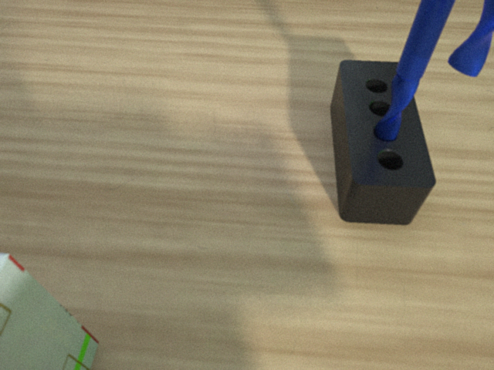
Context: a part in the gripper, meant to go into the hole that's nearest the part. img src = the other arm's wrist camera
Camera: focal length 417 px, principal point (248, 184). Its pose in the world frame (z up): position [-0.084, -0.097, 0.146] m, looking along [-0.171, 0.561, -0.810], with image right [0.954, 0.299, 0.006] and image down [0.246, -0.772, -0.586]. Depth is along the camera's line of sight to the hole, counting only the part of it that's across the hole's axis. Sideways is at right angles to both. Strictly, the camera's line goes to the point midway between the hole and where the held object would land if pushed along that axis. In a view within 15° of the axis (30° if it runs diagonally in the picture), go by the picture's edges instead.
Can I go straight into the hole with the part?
No. Tilt the part's rear end 2 degrees farther from the camera, pivoting on its leading end. Move the part 6.4 mm left and 1.6 mm farther from the camera. Then guide it straight in.
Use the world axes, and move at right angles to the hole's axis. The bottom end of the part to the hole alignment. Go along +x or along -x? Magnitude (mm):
-x, 5.9 mm
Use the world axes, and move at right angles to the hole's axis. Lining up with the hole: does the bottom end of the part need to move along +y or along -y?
+y
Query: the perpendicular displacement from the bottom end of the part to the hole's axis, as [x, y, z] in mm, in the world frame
[-5.9, 3.0, 0.0]
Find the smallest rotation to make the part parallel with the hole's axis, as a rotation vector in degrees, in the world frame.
[-3, -1, 0]
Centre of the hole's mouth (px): (390, 159)
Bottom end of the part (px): (462, 68)
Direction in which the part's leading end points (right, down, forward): [-0.01, 0.55, 0.84]
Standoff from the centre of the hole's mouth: 39.5 mm
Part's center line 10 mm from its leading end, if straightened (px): (482, 30)
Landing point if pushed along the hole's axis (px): (408, 171)
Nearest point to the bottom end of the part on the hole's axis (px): (437, 55)
